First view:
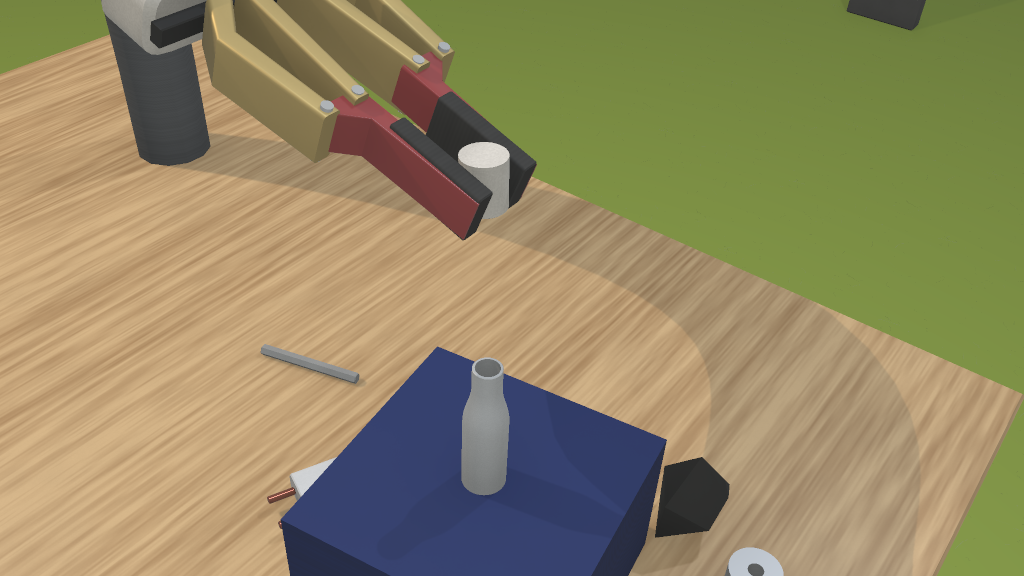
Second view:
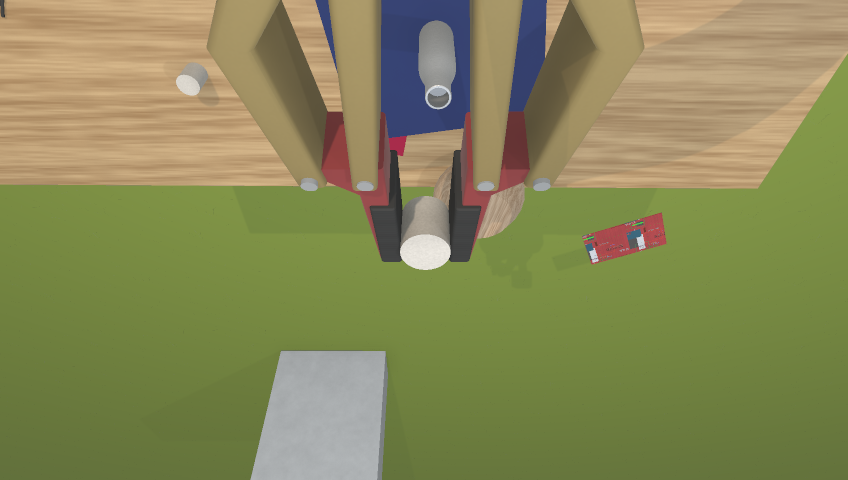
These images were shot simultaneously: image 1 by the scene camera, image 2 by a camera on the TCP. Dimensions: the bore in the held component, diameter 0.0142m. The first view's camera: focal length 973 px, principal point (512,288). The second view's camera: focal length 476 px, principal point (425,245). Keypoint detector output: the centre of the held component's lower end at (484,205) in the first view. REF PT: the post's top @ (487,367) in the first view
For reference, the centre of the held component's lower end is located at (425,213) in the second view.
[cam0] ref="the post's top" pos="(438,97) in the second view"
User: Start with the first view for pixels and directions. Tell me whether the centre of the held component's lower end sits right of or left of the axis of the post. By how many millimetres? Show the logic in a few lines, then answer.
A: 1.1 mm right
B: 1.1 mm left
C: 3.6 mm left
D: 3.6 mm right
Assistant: Leading end at (484,205), post at (487,367)
Gap along the axis ≈ 87.1 mm
Pushed straight on, it lands at (479,376)
Its miss has a component of 8.4 px left
Scale that way ≈ 2.35 px/mm
Offset = 8.4 / 2.35 = 3.6 mm
Answer: C
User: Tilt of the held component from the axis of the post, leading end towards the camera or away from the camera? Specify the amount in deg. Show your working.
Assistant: If it were straight, the held component would be seen about 56° from end-on
It's seen about 57° from end-on
Its tail end leans 57 - 56 = 1° away from the camera, so its leading end points towards the camera
Answer: 1° towards
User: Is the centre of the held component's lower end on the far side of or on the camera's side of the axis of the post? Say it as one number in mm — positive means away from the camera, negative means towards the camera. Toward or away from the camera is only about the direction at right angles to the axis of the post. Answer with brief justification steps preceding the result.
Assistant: The first view: leading end at (484,205), post at (487,367)
The second view: leading end at (425,213), post at (438,97)
Let g be the gap along the axis, d the offset away from the first view's camera, and s the offset to the right in the first view
s ≈ -3.6 mm
In the first view it looks 59.1 mm out along the axis: 0.72 g + 0.69 d = 59.1
In the second view it looks 43.0 mm out along the axis: 0.49 g - 0.48 d + 0.72 s = 43.0
Solving: g = 87.5 mm, d = -5.7 mm
Answer: -5.7
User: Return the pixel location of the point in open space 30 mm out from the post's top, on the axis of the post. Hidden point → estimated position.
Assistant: (489,314)
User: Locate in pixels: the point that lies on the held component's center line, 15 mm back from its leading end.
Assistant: (483,170)
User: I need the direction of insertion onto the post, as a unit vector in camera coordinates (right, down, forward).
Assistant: [-0.04, 0.78, 0.63]
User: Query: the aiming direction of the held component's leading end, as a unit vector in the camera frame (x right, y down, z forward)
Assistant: [-0.01, 0.79, 0.61]
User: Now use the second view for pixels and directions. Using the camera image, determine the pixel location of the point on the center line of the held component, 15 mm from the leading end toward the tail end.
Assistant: (425,240)
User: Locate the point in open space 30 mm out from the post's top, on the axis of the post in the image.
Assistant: (439,130)
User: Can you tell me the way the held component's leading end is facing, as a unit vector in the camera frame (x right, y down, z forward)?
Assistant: [0.00, -0.70, 0.71]
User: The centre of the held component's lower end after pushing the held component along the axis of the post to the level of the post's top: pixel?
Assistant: (425,98)
